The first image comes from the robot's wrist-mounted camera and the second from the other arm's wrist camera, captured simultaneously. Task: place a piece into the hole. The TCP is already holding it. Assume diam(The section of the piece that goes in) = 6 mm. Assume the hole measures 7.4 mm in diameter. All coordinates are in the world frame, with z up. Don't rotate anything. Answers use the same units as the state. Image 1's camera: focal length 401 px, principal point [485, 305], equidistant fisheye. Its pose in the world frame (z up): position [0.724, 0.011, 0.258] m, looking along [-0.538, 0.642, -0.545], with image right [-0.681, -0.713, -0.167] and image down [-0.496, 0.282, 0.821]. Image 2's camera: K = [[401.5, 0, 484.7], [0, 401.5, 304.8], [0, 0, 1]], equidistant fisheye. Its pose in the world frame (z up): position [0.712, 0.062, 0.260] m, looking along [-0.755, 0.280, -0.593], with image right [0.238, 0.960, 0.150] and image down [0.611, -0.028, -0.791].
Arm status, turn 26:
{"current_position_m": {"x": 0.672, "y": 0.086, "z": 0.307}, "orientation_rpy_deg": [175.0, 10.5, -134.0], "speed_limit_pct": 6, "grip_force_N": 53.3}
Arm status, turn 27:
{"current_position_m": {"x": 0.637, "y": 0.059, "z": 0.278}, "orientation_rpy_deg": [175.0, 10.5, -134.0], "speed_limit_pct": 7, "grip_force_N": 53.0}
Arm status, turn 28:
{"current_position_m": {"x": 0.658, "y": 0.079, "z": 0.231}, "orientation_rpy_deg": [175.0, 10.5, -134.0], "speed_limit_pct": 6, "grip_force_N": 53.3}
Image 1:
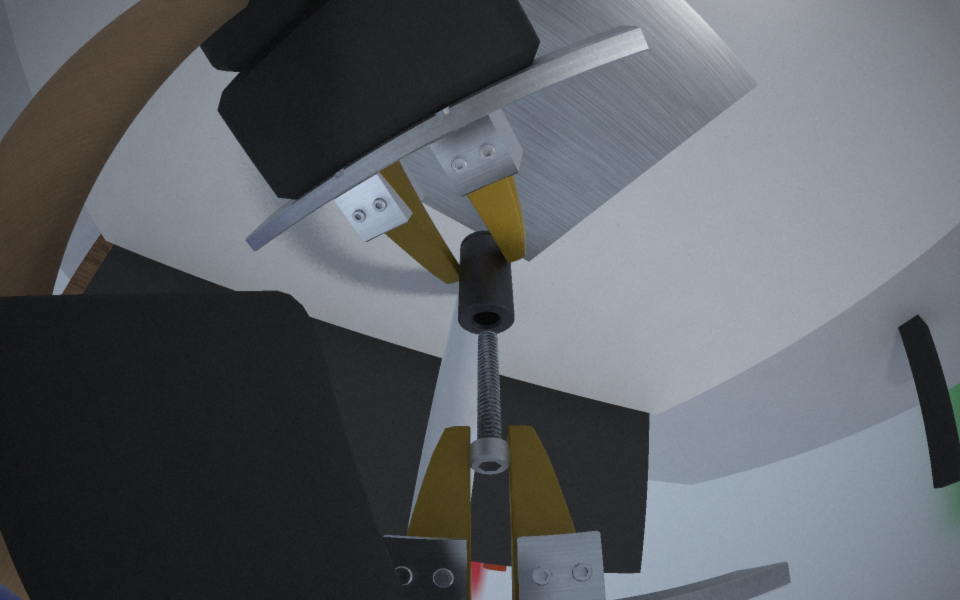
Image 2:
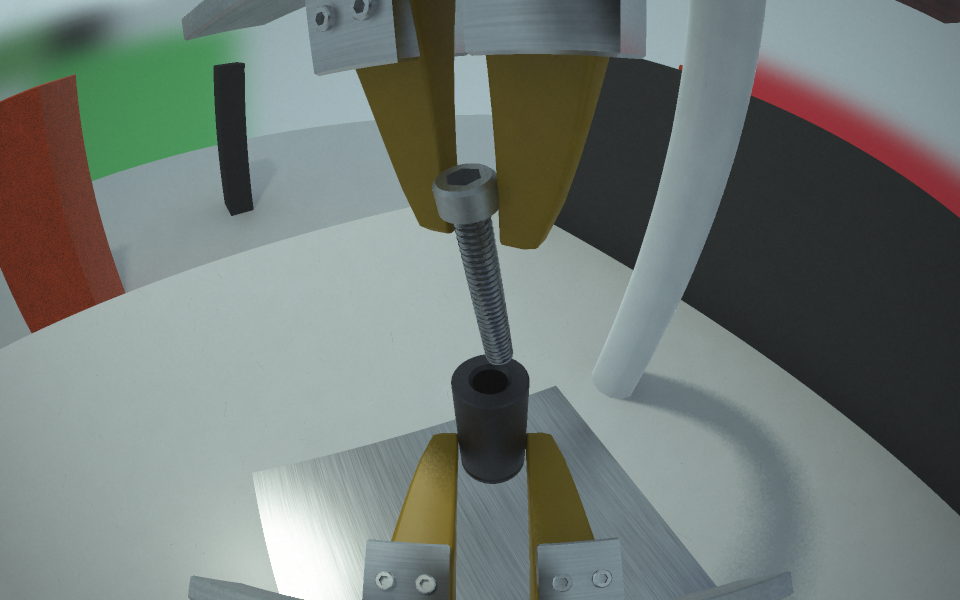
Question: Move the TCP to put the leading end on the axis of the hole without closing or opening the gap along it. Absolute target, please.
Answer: {"x": 0.662, "y": 0.076, "z": 0.231}
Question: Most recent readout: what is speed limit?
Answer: 6%
